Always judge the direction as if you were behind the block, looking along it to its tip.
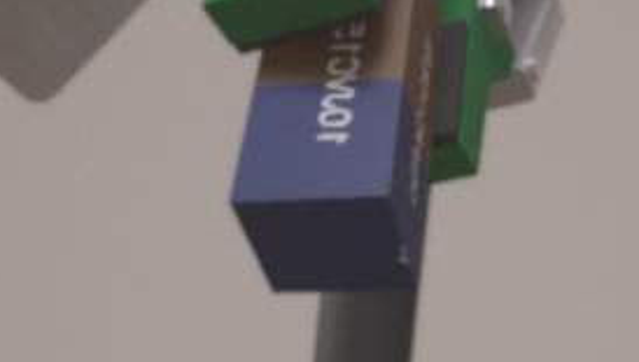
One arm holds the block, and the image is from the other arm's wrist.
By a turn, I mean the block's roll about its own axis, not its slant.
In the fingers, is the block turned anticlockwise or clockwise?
Anticlockwise

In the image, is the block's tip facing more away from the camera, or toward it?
Toward

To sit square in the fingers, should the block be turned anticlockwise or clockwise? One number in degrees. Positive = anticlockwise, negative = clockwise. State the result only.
-14.6
